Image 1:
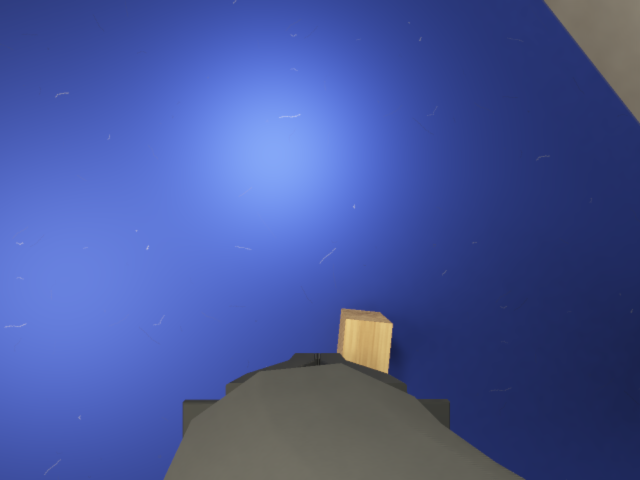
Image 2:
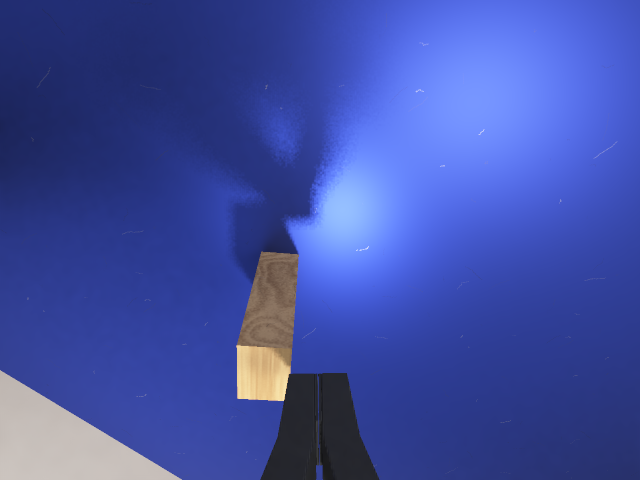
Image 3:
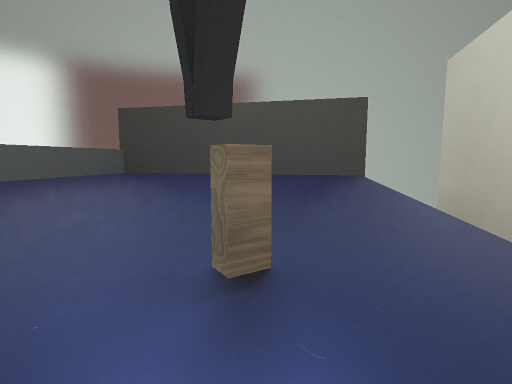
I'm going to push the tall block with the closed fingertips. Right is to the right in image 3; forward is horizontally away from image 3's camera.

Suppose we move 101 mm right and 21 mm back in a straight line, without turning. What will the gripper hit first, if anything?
Nothing
